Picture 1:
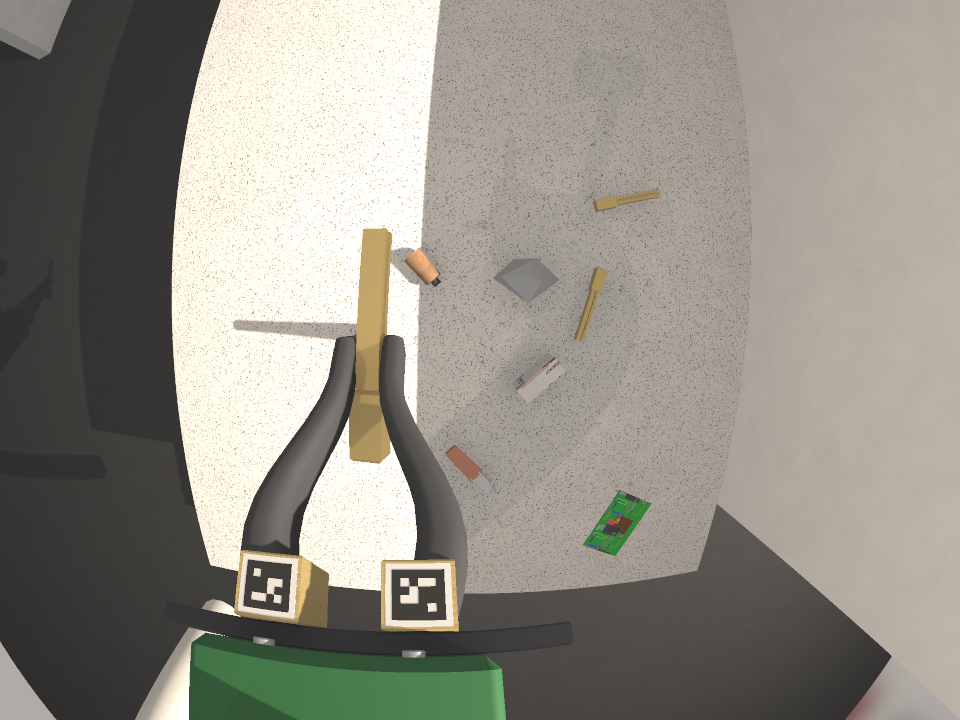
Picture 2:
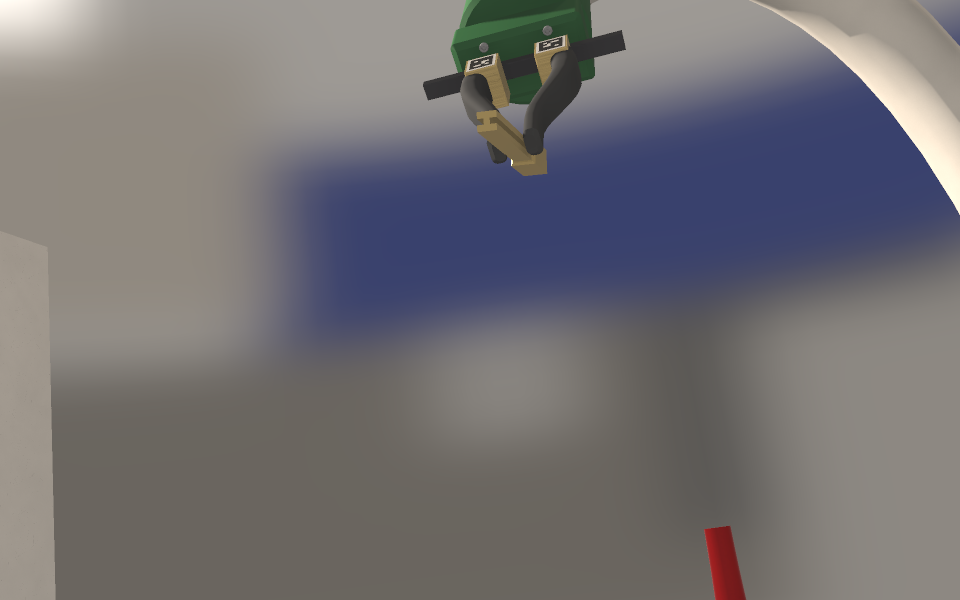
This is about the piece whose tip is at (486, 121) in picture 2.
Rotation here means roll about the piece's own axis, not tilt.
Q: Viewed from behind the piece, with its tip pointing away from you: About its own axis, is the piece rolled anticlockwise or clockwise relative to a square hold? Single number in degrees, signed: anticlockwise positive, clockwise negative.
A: +8
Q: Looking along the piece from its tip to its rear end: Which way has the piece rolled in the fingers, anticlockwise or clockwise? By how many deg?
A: 8° clockwise
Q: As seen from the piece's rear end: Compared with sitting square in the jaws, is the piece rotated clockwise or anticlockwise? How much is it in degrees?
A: 8° anticlockwise
